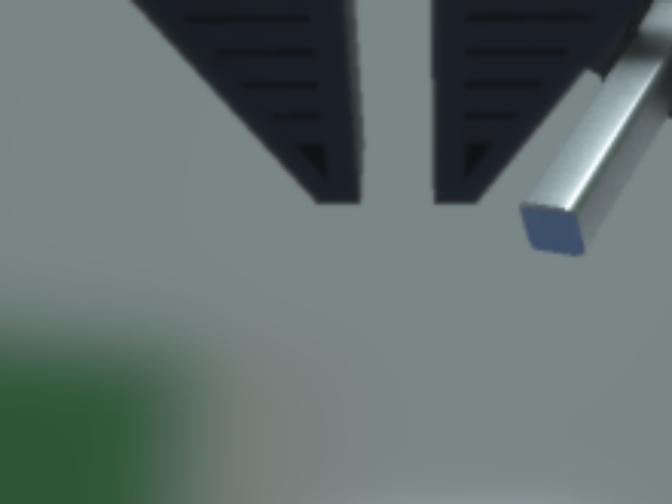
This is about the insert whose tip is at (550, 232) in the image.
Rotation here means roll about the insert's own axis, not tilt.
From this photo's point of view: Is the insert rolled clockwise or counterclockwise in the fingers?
Counterclockwise

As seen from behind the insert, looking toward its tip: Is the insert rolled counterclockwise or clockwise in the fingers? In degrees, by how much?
30° clockwise

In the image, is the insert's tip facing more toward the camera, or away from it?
Toward

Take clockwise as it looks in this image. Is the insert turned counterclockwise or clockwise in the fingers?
Counterclockwise
